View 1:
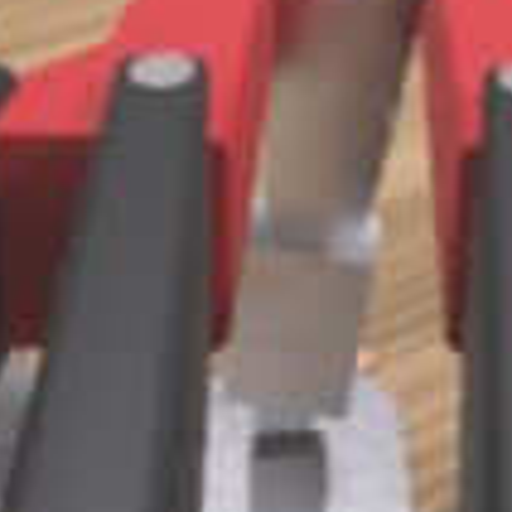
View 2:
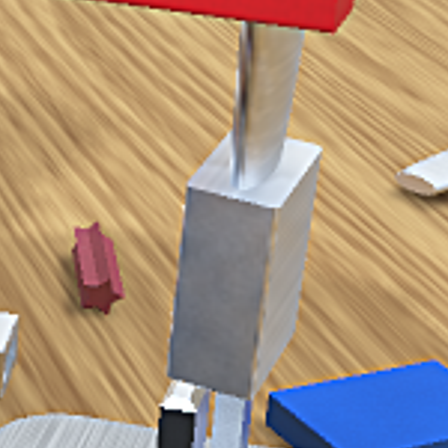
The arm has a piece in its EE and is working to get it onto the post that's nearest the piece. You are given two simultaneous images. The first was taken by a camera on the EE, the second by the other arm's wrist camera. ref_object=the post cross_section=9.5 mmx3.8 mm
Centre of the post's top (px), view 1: (288, 437)
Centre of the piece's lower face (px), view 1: (289, 384)
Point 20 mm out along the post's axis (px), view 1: (291, 304)
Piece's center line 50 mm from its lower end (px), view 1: (348, 15)
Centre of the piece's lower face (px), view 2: (231, 354)
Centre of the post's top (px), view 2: (187, 381)
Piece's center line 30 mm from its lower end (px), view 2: (265, 96)
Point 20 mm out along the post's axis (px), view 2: (204, 206)
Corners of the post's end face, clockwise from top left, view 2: (185, 364), (202, 367), (189, 398), (171, 395)
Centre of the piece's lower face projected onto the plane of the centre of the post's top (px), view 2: (227, 387)
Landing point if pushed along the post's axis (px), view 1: (288, 409)

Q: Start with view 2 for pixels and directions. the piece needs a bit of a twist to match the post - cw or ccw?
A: ccw

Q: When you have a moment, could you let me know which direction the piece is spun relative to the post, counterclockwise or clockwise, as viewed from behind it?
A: Clockwise

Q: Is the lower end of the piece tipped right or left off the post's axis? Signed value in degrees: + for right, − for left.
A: -1

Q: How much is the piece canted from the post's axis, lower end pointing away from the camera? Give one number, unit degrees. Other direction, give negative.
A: 7

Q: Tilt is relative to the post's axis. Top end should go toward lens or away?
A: away
